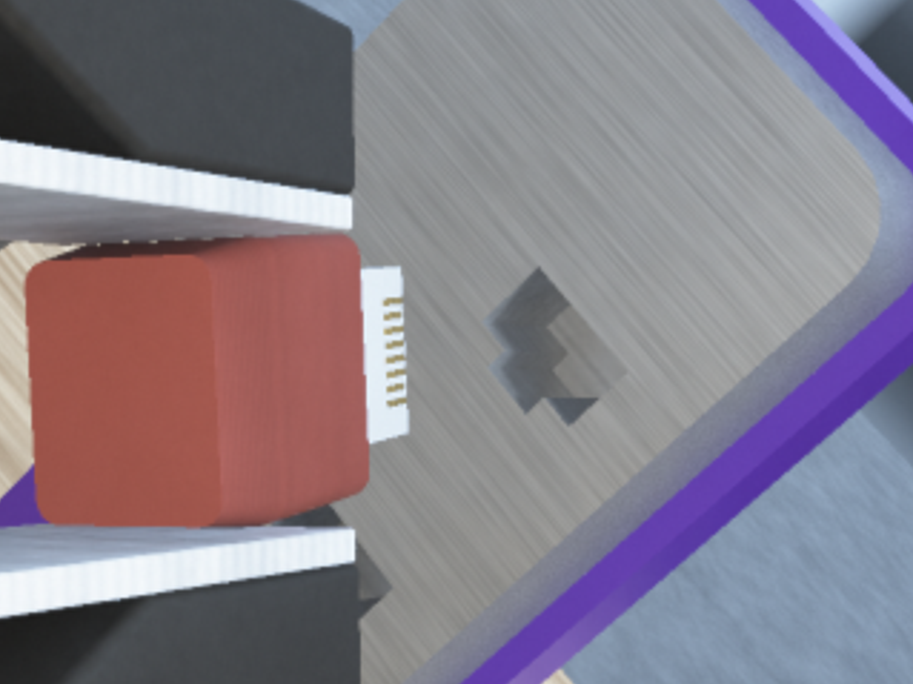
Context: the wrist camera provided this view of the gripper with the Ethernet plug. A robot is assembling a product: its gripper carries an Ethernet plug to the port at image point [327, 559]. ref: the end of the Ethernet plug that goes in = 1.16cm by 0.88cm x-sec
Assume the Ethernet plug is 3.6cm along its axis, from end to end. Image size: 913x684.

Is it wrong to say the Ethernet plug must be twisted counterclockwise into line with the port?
No

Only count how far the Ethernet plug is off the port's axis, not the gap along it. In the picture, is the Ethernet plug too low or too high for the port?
It's too high in the picture.

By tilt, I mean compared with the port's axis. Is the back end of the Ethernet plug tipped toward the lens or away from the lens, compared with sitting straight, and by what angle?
Toward the lens, 4°

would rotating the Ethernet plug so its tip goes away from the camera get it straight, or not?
no

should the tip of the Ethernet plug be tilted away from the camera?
no

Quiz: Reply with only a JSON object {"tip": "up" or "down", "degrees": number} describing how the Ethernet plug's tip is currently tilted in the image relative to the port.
{"tip": "up", "degrees": 5}

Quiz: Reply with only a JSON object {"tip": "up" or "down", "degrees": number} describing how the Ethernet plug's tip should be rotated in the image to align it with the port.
{"tip": "down", "degrees": 5}

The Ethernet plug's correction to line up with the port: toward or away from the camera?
Away

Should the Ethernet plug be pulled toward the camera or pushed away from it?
pushed
